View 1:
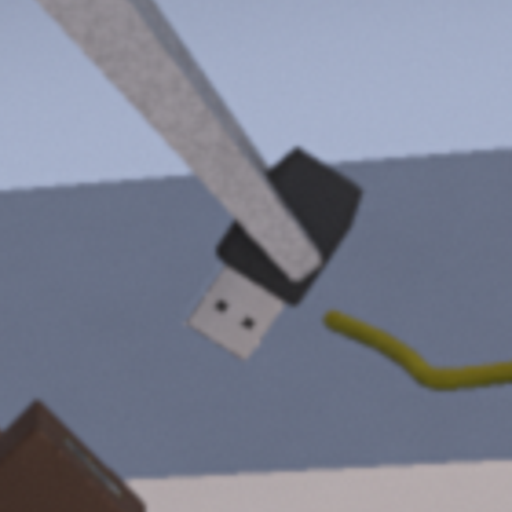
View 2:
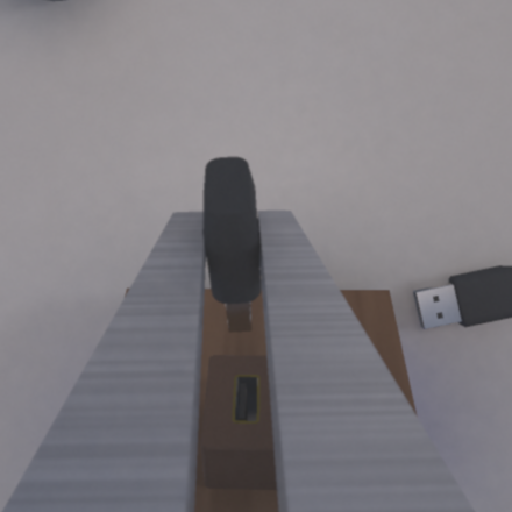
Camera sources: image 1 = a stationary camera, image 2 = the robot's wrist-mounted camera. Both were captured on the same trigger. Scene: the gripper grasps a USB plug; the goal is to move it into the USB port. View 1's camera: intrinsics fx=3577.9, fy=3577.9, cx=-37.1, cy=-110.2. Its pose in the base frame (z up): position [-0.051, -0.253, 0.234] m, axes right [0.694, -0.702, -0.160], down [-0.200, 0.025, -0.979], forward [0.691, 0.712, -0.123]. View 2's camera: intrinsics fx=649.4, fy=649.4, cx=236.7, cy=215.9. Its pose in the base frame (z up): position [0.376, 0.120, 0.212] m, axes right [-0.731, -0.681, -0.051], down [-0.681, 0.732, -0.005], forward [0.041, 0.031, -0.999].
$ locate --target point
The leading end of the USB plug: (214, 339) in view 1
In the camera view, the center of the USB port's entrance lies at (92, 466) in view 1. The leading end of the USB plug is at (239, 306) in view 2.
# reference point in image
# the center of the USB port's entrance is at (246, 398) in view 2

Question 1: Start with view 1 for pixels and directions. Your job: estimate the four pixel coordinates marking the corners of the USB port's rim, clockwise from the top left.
(66, 436), (118, 488), (119, 496), (66, 444)
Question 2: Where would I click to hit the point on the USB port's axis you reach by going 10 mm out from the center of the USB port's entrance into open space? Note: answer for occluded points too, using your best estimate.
(135, 425)
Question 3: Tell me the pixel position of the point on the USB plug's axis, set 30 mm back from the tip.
(316, 189)
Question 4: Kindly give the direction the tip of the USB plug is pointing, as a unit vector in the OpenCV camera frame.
[-0.55, 0.83, 0.10]
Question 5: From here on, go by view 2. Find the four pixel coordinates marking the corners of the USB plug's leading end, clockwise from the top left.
(227, 283), (249, 281), (252, 332), (228, 333)
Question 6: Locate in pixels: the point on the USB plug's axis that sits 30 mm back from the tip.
(229, 201)
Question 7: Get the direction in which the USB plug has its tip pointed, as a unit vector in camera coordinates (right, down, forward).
[0.06, 0.68, 0.73]
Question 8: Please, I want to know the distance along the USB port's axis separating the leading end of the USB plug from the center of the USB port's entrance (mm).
29.1 mm
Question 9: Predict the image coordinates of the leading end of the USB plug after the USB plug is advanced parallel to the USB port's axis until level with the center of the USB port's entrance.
(242, 402)
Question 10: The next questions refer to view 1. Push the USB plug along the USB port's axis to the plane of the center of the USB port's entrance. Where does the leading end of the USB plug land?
(87, 460)
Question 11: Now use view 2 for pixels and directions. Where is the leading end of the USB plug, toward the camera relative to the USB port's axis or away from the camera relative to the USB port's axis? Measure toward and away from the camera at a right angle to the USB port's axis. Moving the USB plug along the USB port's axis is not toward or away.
toward
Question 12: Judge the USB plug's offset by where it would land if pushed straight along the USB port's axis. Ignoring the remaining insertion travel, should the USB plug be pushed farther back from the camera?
Yes.
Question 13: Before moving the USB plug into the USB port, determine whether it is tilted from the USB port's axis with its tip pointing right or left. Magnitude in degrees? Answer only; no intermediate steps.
right, 2°
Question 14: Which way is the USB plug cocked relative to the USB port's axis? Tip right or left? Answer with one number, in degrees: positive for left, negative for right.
-2
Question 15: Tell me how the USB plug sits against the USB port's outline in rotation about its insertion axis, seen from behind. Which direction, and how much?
Counterclockwise, 3 degrees
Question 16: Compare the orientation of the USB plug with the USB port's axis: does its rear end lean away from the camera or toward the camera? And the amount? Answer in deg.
toward, 12°
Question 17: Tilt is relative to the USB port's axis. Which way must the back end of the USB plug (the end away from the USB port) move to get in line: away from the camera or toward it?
Away from the camera
